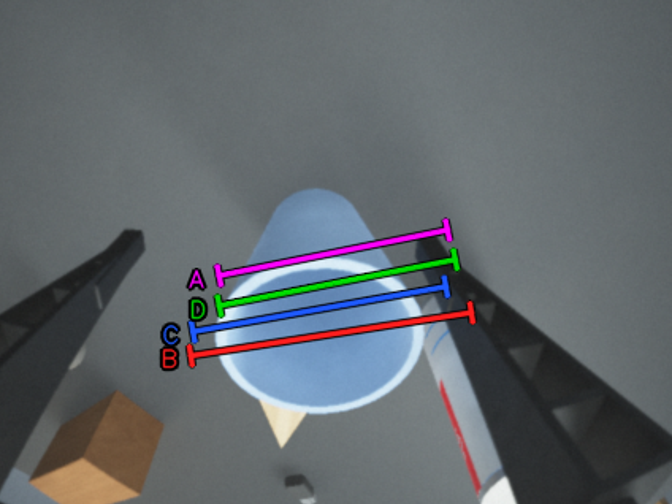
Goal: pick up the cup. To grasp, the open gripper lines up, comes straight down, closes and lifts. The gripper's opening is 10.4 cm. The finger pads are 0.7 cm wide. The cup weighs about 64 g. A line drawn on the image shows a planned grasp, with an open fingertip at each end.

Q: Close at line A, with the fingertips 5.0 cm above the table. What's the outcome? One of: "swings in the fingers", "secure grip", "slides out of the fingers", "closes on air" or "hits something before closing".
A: secure grip
